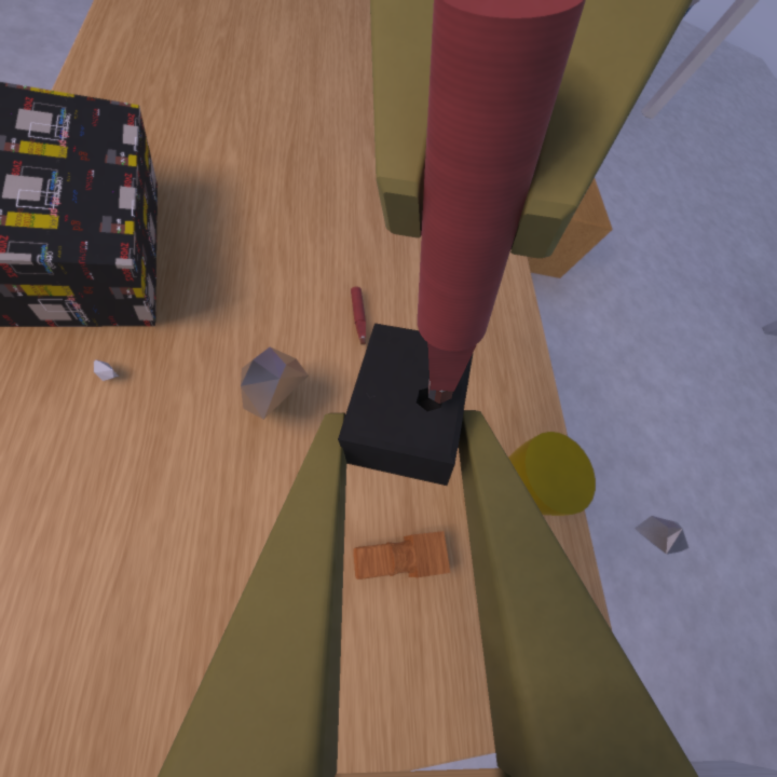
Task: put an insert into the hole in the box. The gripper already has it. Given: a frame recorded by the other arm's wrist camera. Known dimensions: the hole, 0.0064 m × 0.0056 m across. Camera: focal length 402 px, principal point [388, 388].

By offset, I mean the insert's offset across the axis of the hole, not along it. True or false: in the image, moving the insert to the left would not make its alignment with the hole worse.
True
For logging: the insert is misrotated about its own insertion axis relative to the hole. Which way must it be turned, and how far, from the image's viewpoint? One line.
clockwise 9.5 degrees
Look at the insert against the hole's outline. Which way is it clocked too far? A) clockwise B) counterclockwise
B
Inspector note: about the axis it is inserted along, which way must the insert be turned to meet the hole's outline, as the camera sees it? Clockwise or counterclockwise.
clockwise
